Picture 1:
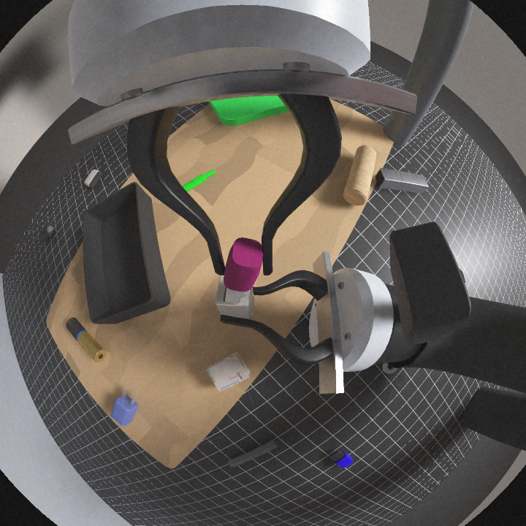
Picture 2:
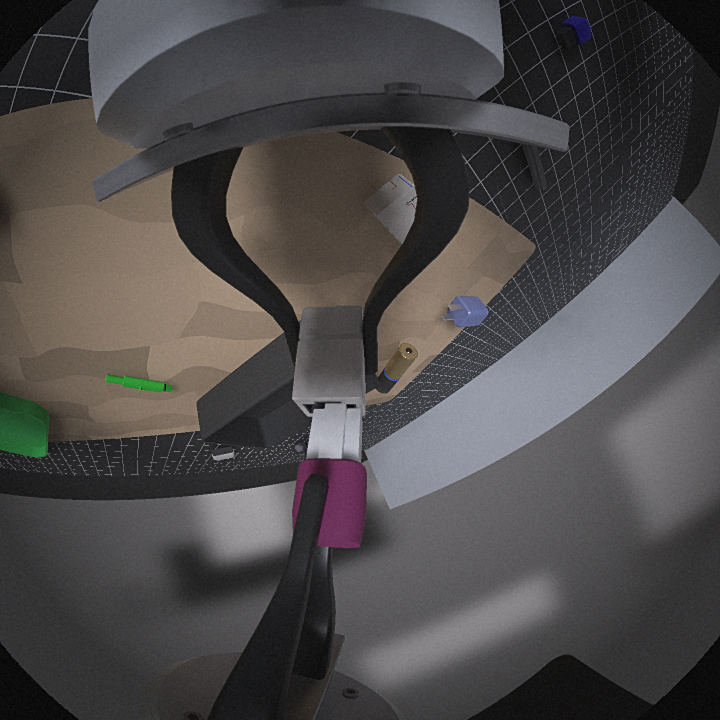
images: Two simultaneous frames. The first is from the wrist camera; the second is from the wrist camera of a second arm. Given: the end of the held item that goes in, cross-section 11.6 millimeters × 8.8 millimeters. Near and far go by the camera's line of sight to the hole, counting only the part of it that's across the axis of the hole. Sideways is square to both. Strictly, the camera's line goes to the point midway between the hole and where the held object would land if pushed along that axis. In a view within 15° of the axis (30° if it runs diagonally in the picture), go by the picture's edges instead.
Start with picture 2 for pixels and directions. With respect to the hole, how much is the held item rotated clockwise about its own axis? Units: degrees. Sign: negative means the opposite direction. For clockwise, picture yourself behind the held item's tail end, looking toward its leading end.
-2

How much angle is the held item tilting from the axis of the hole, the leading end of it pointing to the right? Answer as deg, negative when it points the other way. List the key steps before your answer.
Leading end at x=338, y=415
30 mm back along its center line: x=328, y=533
If it were straight, that would be at x=336, y=534
The difference has a component of 8.5 px to the left
At about 4.57 px/mm, that's 8.5 / 4.57 = 1.9 mm
Its tail end leans asin(1.9 / 30) = 4° that way, so its leading end points to the right
So: 4

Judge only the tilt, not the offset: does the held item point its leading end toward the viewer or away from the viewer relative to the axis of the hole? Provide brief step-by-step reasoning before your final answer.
If it were straight, the held item would be seen about 75° from end-on
It's seen about 56° from end-on
Its tail end leans 75 - 56 = 19° toward the viewer, so its leading end points away from the viewer
So: away
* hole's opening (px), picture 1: x=233, y=289
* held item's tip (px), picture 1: x=232, y=291
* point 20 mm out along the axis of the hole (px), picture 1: x=225, y=266
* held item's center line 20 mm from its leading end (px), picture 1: x=241, y=270
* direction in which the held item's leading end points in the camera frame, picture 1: [-0.28, 0.57, 0.77]
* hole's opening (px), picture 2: x=331, y=409
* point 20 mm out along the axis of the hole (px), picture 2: x=328, y=486
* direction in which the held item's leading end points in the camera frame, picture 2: [0.04, -0.70, 0.72]
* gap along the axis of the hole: 1.9 mm
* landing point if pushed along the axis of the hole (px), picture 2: x=339, y=408
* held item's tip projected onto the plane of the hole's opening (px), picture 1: x=233, y=293

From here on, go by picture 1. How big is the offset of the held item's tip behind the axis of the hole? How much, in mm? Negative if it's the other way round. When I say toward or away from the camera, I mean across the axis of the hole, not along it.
-2.1

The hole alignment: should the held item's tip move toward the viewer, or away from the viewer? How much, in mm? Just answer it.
2.1 mm away

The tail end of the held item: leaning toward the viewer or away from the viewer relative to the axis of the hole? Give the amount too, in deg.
7 degrees toward

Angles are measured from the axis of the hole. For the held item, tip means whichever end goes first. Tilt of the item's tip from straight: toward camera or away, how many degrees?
Away, 7°
